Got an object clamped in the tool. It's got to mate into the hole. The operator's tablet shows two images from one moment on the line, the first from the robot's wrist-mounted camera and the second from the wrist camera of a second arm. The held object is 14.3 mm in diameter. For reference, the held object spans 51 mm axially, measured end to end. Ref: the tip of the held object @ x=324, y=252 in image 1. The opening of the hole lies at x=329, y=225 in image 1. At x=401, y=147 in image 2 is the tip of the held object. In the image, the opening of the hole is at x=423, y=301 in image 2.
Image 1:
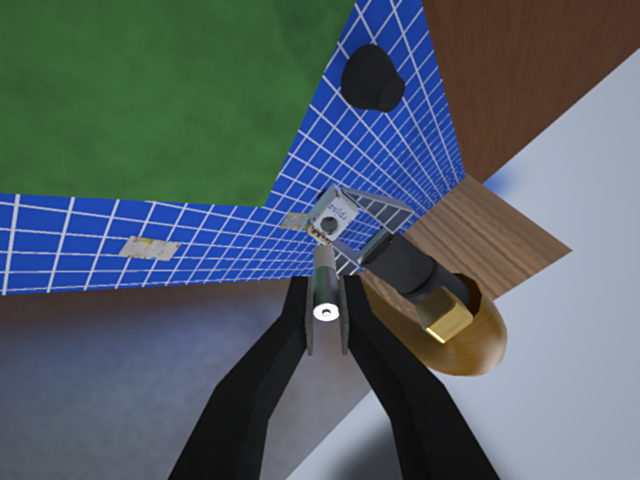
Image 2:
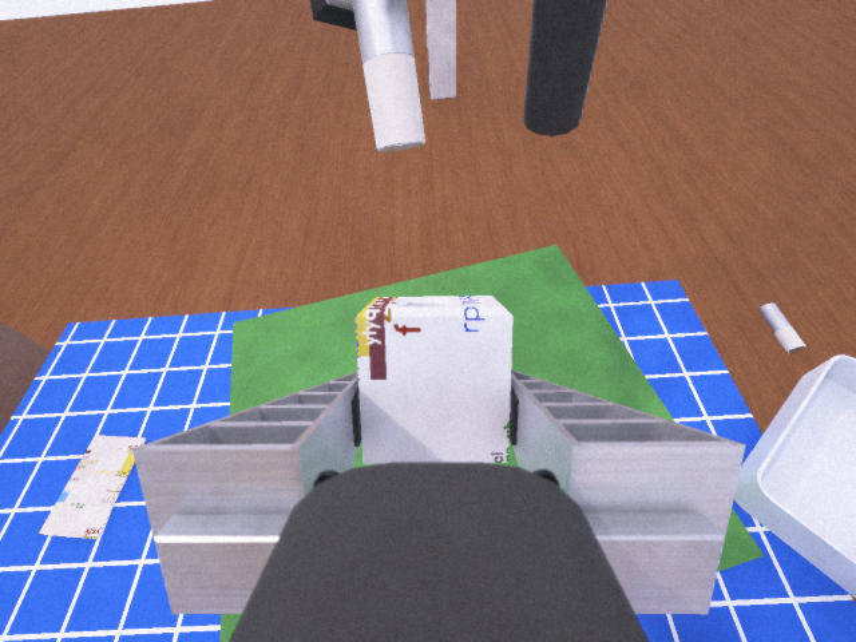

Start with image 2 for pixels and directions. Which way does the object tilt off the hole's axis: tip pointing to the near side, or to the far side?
Far side
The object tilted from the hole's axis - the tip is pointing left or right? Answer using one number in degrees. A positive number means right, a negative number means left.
+7.5
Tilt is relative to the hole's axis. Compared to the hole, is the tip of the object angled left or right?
Right.
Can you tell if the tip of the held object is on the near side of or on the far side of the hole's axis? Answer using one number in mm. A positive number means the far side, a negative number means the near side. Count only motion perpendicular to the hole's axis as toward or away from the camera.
+2.3
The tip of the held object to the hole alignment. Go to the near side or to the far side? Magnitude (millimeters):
2.3 mm to the near side
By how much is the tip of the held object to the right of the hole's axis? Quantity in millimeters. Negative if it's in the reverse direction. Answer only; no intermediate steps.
-5.5
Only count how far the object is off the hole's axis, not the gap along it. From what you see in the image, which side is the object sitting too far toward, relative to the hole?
The left
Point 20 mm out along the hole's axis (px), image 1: x=330, y=234
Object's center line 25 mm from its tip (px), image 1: x=325, y=278
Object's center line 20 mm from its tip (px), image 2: x=389, y=69
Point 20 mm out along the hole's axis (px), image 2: x=421, y=235
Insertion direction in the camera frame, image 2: [0.01, 0.98, 0.20]
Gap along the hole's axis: 45.4 mm
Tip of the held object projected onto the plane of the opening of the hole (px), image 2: x=405, y=300
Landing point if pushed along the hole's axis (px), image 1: x=323, y=228
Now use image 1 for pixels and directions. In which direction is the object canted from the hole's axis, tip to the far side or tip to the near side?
Near side
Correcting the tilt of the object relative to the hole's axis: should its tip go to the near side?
No
